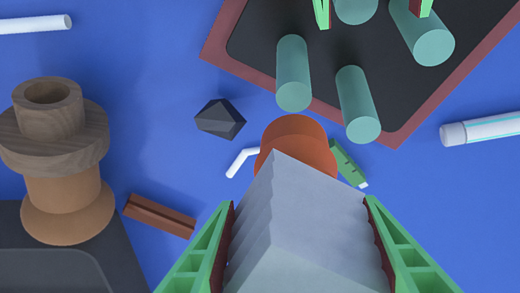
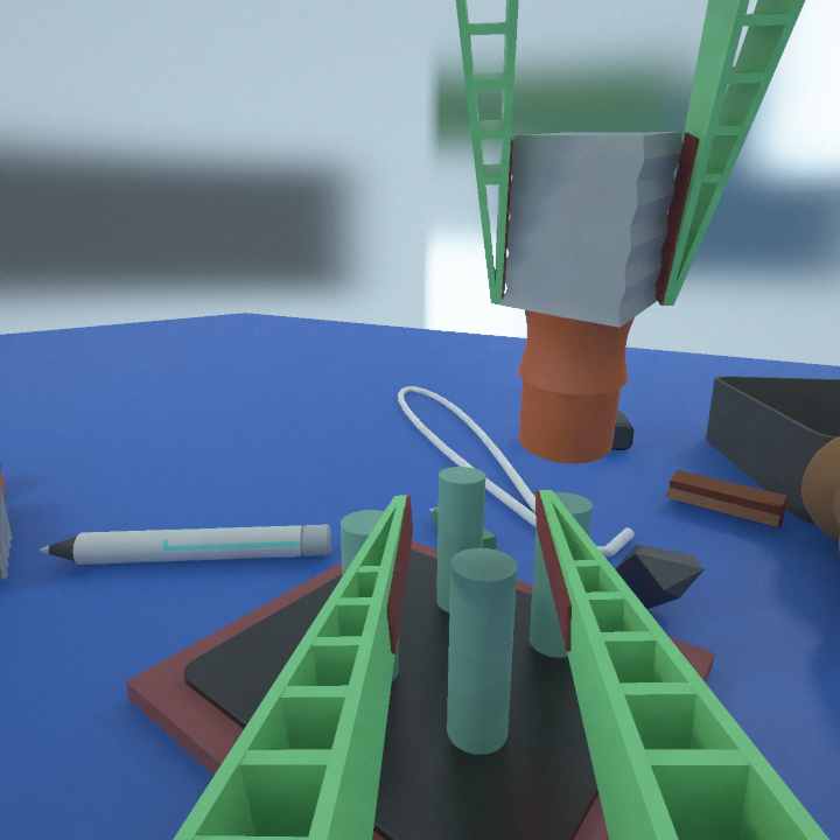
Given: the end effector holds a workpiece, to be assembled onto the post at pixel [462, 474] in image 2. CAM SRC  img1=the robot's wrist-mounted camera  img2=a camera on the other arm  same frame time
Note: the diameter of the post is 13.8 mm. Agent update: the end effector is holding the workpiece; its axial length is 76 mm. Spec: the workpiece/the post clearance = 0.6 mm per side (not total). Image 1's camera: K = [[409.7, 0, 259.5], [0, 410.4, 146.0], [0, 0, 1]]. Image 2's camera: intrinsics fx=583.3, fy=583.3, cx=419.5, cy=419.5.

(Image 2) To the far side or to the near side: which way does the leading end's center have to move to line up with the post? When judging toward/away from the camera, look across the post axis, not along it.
Far side
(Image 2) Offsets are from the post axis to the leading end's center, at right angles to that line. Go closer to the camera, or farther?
Farther.
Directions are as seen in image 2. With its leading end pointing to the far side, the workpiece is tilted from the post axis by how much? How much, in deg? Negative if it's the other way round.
12
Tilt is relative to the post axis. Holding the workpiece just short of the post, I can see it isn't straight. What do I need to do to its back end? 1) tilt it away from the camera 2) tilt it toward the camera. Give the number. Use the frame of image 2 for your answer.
1
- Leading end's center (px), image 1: (294, 144)
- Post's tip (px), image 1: (363, 130)
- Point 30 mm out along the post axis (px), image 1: (377, 182)
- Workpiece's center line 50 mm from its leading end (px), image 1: (298, 229)
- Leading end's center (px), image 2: (564, 440)
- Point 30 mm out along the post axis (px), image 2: (464, 374)
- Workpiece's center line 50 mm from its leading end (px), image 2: (584, 256)
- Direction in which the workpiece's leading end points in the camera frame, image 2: [0.02, 0.89, 0.46]
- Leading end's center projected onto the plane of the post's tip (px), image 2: (561, 485)
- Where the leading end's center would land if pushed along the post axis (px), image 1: (293, 123)
